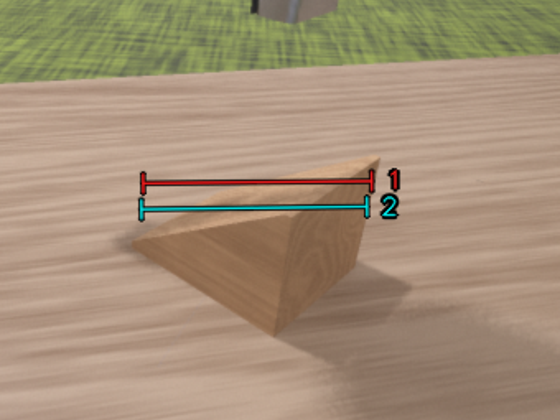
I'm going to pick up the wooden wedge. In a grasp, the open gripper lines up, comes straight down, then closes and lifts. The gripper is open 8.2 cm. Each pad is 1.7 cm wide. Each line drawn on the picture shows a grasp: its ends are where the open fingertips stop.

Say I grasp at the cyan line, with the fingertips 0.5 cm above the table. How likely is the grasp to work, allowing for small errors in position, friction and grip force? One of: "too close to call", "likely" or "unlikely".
unlikely
